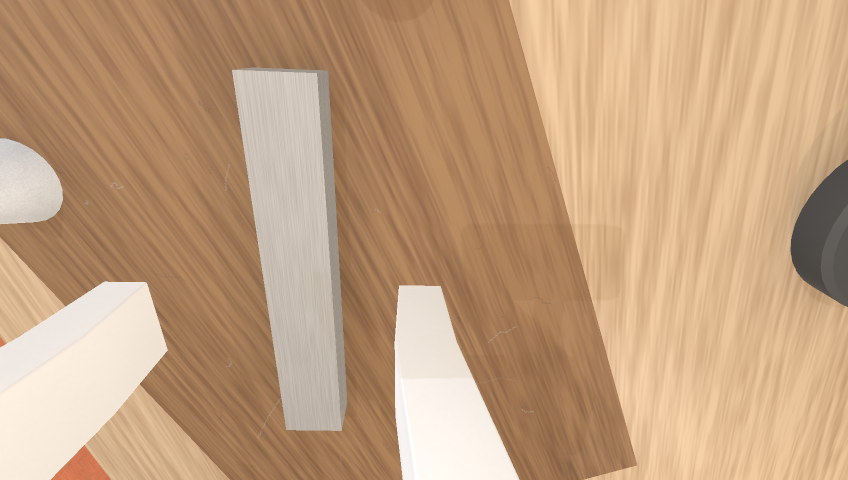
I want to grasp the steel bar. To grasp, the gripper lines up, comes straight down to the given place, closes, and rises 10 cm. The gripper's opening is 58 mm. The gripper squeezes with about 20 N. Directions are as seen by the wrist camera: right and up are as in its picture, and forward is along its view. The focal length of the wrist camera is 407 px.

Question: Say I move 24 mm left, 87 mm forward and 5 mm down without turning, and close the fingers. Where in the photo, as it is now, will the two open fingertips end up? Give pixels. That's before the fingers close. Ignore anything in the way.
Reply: [230, 292] and [358, 294]

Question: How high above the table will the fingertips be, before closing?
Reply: 30 mm

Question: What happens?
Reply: The fingers miss it, and close on air.
